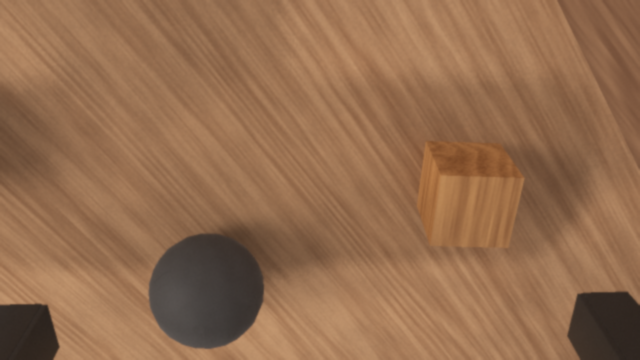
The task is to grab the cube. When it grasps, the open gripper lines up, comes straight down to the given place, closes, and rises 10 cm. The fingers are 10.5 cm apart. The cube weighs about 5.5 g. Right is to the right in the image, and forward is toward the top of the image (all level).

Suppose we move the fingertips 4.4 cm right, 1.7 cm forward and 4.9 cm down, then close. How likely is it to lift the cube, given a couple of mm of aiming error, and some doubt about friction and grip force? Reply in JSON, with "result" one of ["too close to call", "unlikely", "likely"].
{"result": "too close to call"}
